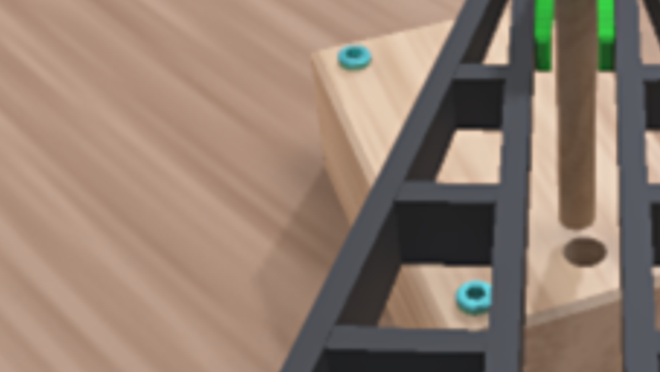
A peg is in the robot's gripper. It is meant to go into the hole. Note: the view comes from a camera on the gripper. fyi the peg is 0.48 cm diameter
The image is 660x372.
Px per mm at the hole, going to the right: 7.9
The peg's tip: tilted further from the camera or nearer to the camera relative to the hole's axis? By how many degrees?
Further, 6°
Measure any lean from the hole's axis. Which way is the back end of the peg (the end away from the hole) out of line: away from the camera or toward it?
Toward it
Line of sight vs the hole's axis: 46°
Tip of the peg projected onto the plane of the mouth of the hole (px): (577, 233)
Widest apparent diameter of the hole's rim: 45 px
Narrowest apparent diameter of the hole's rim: 31 px
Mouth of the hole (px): (584, 251)
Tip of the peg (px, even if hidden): (577, 219)
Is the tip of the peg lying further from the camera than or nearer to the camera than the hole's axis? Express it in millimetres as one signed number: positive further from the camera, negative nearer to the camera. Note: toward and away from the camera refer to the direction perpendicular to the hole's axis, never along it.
+3
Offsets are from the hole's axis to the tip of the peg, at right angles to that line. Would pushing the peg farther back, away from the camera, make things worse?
Yes
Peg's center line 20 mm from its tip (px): (576, 110)
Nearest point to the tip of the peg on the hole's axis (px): (584, 237)
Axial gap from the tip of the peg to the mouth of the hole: 3 mm
